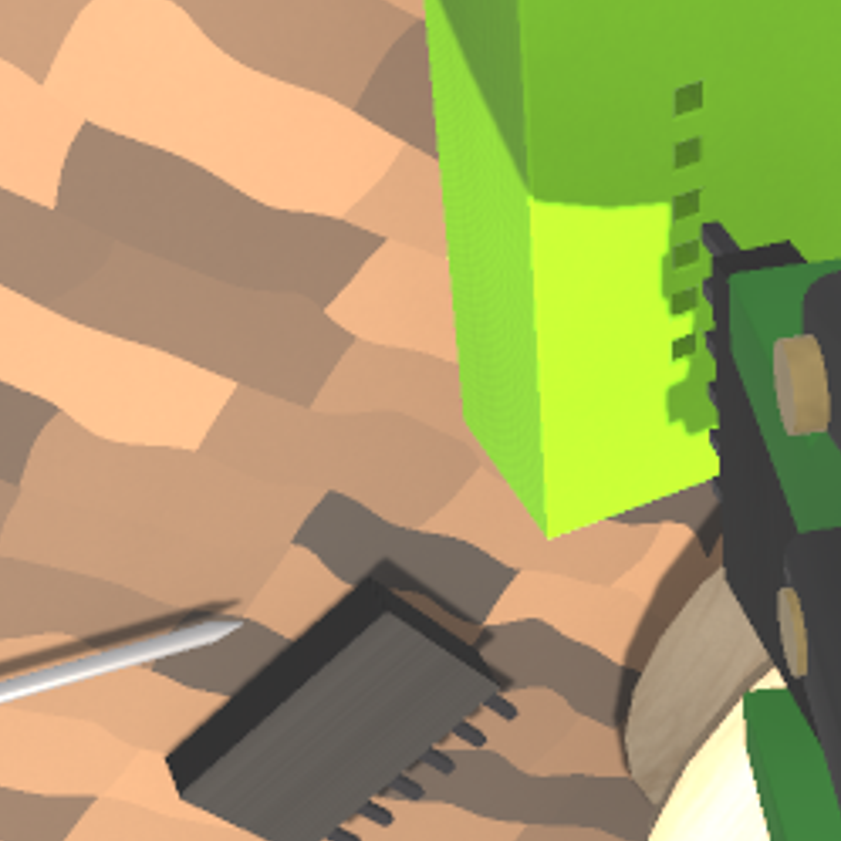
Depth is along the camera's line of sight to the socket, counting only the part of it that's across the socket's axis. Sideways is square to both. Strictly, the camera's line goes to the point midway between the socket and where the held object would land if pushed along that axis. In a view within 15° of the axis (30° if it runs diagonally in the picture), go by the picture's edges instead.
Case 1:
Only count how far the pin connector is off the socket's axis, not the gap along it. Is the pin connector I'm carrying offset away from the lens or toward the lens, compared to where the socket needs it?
It's offset away from the lens.

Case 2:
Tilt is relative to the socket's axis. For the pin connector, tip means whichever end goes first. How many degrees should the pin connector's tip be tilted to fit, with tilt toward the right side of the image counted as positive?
-5°

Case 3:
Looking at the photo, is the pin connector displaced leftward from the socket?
Yes

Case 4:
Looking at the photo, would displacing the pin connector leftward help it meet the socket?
No

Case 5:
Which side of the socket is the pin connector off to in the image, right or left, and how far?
Left, 5.9 mm

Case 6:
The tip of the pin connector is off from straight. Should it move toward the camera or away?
toward

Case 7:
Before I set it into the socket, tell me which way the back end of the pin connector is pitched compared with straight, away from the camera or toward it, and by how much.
Toward the camera by 13°
